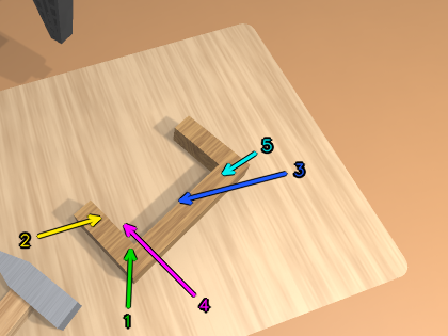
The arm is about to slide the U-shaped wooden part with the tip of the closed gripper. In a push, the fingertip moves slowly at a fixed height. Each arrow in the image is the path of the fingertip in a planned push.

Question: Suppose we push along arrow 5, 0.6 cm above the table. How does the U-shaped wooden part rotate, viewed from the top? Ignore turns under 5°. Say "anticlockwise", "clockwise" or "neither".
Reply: neither
